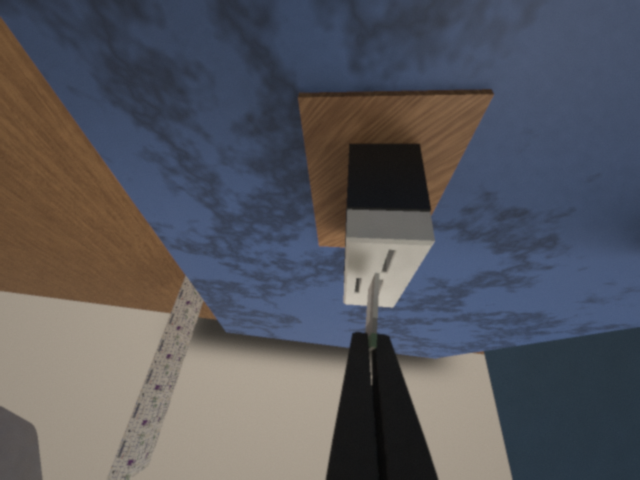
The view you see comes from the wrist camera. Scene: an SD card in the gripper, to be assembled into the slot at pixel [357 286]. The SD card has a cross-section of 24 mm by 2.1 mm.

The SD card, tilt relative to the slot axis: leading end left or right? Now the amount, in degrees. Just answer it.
4° right

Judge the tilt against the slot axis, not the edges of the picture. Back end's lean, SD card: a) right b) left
b

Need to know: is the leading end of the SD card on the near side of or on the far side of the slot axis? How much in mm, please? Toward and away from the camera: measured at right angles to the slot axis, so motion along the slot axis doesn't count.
27.4 mm to the near side

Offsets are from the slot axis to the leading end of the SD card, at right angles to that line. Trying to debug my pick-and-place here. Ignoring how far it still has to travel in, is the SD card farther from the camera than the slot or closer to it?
Closer

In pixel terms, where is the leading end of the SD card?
[373, 281]

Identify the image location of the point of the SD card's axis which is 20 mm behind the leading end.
[371, 322]

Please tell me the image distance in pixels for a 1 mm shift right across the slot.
1.6

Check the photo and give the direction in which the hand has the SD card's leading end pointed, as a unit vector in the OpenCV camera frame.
[0.15, -0.87, 0.47]

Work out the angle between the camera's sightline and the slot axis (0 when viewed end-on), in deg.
69

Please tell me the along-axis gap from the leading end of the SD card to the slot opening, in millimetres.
7.7

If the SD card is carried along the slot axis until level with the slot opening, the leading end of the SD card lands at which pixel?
[373, 267]

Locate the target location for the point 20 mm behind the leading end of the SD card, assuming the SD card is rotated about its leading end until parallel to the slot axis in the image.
[374, 322]

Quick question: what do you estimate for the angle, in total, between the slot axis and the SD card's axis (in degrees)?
4
